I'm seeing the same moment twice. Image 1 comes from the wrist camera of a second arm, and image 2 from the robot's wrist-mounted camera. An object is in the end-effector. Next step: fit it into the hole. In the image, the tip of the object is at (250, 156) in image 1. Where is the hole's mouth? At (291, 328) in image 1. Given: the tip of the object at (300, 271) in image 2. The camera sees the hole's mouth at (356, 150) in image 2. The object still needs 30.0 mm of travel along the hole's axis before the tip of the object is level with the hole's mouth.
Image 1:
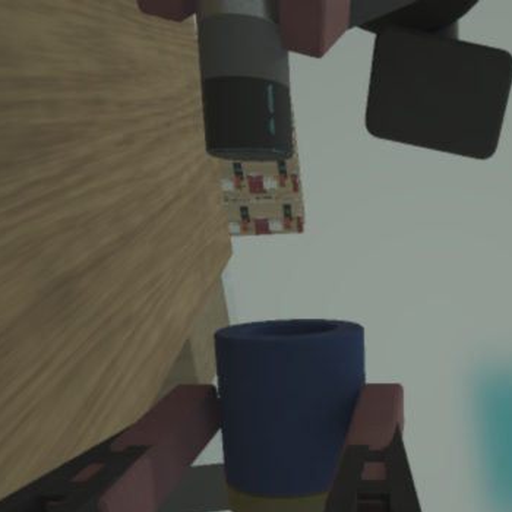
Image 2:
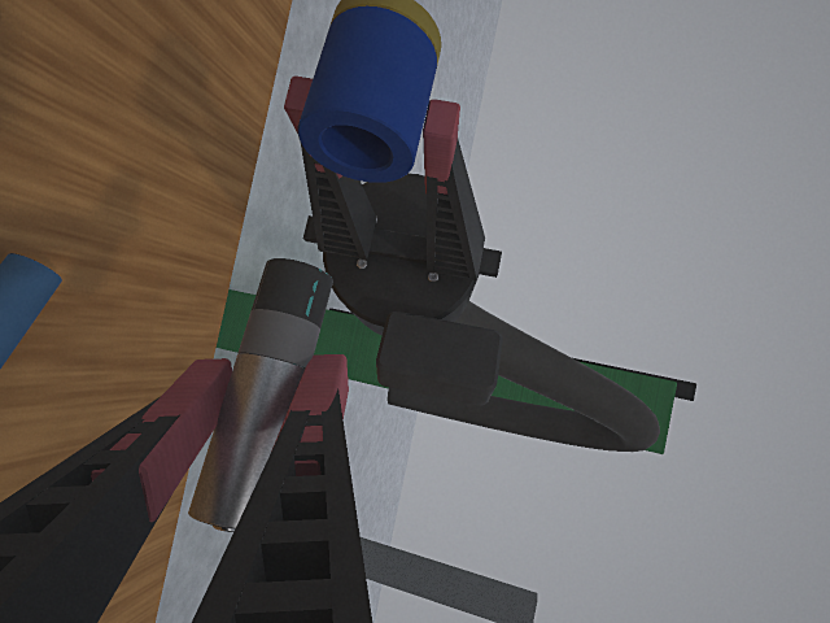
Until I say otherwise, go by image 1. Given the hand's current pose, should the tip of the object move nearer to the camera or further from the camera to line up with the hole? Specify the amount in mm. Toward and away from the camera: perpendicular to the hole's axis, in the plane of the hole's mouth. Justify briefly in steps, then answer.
Image 1: tip at (250, 156), hole at (291, 328)
Image 2: tip at (300, 271), hole at (356, 150)
Let g be the gap along the axis, d the offset away from image 1's camera, and s the offset to the right in image 1
s ≈ -5.2 mm
In image 1 it looks 29.7 mm out along the axis: 0.99 g + 0.14 d = 29.7
In image 2 it looks 27.0 mm out along the axis: 0.85 g - 0.45 d - 0.27 s = 27.0
Solving: g = 30.0 mm, d = -0.2 mm
Answer: further, 0.2 mm
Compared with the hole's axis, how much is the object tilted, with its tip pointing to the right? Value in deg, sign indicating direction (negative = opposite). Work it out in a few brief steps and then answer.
Tip at (250, 156)
20 mm back along its center line: (243, 30)
If it were straight, that would be at (243, 30)
The difference has a component of 0.0 px to the left
At about 6.4 px/mm, that's 0.0 / 6.4 = 0.0 mm
Its rear end leans asin(0.0 / 20) = 0° that way
Answer: 0
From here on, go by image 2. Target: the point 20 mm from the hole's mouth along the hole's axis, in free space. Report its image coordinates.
(333, 230)
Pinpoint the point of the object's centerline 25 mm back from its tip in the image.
(266, 387)
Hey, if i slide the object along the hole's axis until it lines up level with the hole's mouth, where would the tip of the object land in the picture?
(335, 150)
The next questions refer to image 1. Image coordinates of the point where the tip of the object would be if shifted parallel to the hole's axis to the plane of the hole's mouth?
(261, 329)
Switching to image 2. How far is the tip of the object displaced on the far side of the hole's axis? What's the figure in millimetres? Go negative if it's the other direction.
+2.9
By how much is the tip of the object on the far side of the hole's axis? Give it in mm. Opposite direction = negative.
+2.9
